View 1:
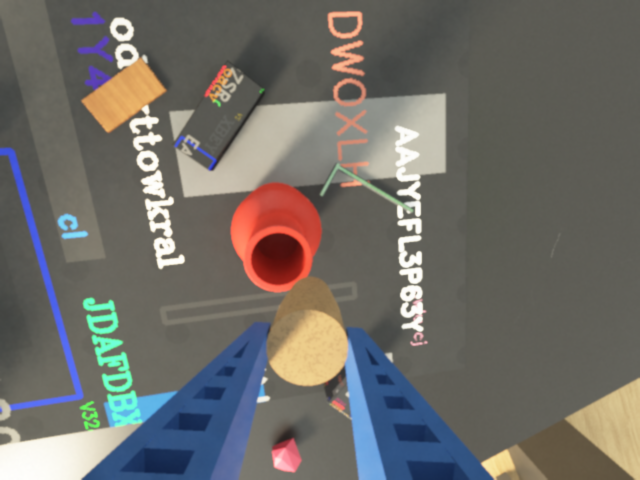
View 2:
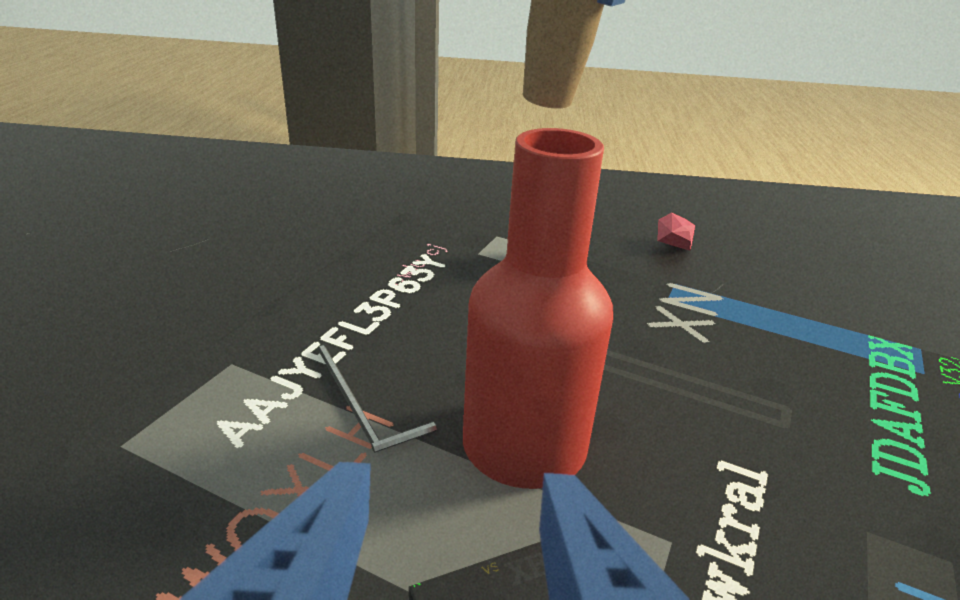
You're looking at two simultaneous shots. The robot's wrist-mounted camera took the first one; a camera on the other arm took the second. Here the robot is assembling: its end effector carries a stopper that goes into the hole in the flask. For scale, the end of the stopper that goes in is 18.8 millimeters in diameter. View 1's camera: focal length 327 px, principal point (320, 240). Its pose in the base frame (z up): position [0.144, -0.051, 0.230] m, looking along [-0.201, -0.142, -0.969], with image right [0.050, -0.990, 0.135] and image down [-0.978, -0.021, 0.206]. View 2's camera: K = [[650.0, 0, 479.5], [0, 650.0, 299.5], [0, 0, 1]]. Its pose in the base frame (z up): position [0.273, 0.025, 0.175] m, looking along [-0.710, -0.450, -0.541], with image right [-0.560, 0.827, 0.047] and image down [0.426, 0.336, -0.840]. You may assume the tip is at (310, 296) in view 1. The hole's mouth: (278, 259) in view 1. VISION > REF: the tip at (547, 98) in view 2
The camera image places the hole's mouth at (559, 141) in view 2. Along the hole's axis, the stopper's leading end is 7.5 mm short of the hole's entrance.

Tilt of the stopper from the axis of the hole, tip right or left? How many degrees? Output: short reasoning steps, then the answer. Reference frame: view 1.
Tip at (310, 296)
30 mm back along its center line: (307, 337)
If it were straight, that would be at (322, 339)
The difference has a component of 14.0 px left
At about 3.85 px/mm, that's 14.0 / 3.85 = 3.6 mm
Its tail end leans asin(3.6 / 30) = 7° that way, so its tip points right
Final answer: 7° right
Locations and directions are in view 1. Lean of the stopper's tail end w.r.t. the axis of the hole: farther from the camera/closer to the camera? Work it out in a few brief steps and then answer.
If it were straight, the stopper would be seen about 23° from end-on
It's seen about 20° from end-on
Its tail end leans 23 - 20 = 3° closer to the camera, so its tip points farther from the camera
Final answer: closer
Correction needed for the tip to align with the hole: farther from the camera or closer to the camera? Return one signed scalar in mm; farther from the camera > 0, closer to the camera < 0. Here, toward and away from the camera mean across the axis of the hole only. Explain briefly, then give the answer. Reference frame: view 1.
View 1: tip at (310, 296), hole at (278, 259)
View 2: tip at (547, 98), hole at (559, 141)
Let g be the gap along the axis, d the offset away from view 1's camera, and s the offset to the right in view 1
s ≈ 8.6 mm
In view 1 it looks 13.5 mm out along the axis: 0.26 g + 0.96 d - 0.13 s = 13.5
In view 2 it looks 11.8 mm out along the axis: 0.95 g + 0.31 d + 0.08 s = 11.8
Solving: g = 7.4 mm, d = 13.2 mm
Final answer: -13.2
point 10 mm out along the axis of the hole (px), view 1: (279, 267)
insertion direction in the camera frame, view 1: [-0.14, -0.21, 0.97]
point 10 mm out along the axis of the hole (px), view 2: (563, 105)
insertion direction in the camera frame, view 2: [-0.05, 0.84, 0.54]
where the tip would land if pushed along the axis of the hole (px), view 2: (544, 123)
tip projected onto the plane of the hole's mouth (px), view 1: (308, 288)
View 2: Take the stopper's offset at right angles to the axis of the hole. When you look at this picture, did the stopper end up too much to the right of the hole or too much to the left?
left
